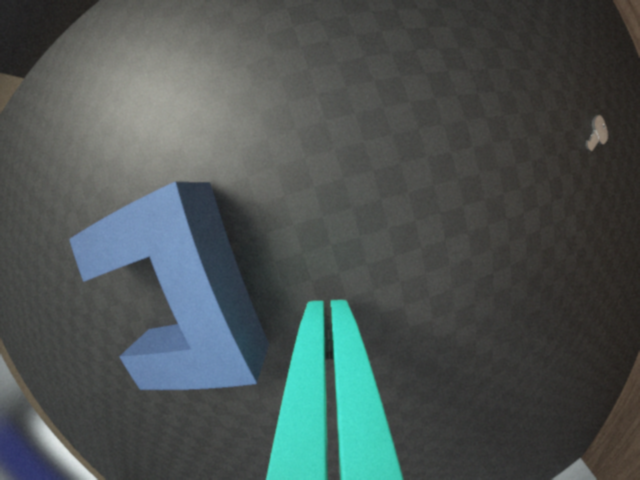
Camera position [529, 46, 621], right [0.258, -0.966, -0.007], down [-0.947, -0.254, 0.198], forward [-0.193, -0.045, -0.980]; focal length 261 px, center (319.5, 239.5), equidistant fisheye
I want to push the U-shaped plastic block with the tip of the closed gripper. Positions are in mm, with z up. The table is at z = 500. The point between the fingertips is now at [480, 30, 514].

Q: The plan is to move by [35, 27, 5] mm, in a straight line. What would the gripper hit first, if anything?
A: Nothing
